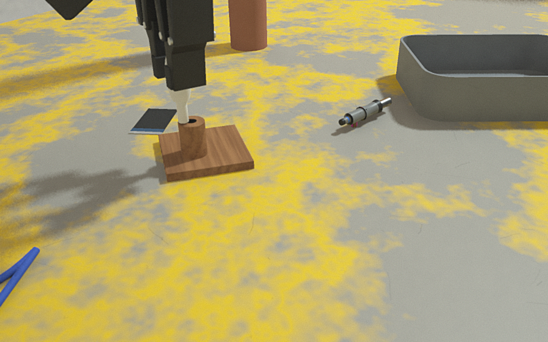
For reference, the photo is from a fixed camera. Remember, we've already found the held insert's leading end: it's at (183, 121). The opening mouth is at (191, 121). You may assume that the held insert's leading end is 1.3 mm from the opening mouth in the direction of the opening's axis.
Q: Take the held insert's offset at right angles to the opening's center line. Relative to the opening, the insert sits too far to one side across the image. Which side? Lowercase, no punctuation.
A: left

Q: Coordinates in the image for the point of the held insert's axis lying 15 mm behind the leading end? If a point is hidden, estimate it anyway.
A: (181, 102)

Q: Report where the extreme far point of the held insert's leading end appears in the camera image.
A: (183, 119)

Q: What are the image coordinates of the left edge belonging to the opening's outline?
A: (185, 121)

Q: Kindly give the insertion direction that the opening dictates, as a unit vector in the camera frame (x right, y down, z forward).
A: [0.00, 0.86, 0.51]

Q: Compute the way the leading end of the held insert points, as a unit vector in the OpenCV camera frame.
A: [0.01, 0.86, 0.51]

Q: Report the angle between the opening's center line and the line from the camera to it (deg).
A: 66

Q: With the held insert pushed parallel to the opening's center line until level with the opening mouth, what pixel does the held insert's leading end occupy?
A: (183, 122)
